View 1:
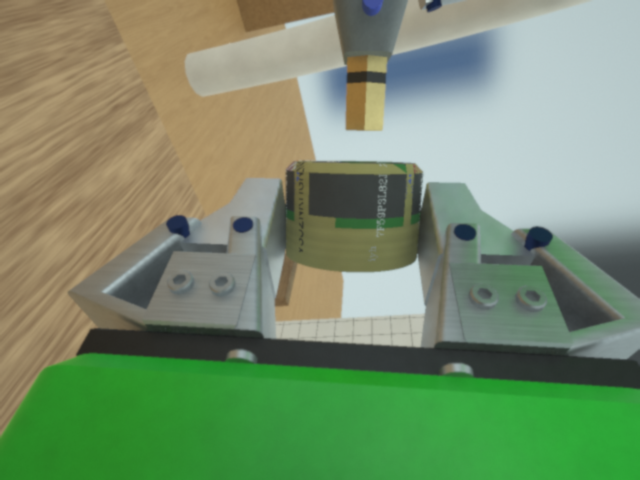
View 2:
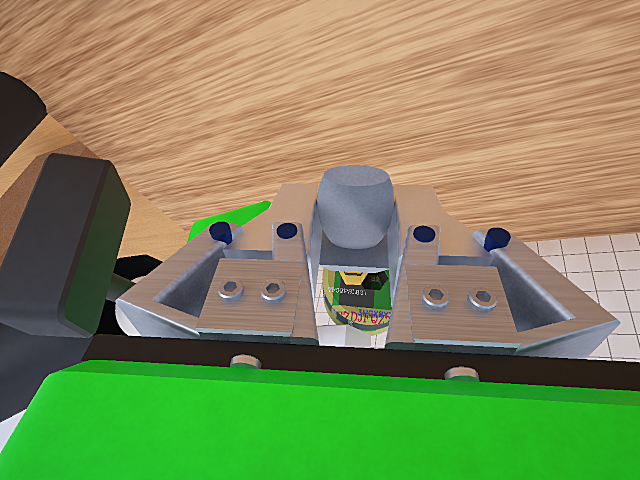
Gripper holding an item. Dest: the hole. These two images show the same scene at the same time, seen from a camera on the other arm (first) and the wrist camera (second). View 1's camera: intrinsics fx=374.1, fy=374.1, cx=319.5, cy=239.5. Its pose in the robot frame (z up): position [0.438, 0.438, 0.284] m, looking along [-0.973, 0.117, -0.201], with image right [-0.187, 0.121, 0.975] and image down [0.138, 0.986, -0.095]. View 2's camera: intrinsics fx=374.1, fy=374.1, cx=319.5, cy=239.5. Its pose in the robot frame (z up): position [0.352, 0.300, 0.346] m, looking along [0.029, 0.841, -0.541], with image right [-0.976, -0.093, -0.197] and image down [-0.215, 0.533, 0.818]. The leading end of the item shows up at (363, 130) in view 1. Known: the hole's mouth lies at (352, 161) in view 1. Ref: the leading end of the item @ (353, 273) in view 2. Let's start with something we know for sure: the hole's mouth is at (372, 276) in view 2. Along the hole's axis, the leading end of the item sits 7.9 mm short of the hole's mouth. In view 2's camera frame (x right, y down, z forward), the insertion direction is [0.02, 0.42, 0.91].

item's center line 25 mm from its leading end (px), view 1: (368, 18)
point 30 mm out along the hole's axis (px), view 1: (357, 43)
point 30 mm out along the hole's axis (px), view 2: (382, 245)
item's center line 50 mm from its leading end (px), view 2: (355, 206)
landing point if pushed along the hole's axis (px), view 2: (352, 280)
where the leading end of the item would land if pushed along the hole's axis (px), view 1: (362, 162)
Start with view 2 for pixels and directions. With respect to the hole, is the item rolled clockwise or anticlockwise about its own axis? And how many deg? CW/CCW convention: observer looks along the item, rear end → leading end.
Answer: anticlockwise, 1 deg
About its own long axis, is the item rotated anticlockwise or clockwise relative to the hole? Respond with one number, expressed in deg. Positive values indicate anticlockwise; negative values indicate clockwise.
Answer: 1
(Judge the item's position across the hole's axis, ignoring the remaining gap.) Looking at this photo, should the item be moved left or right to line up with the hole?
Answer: It should be moved right.
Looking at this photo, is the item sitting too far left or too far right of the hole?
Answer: It's sitting too far left.
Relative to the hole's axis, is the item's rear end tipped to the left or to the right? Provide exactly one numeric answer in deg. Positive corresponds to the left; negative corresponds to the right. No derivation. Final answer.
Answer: 3
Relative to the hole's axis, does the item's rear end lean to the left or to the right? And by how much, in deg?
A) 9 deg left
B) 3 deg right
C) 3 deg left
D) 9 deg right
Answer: C
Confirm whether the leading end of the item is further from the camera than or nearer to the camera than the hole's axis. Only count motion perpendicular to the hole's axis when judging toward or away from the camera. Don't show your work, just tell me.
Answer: nearer
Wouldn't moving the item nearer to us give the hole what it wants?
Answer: No
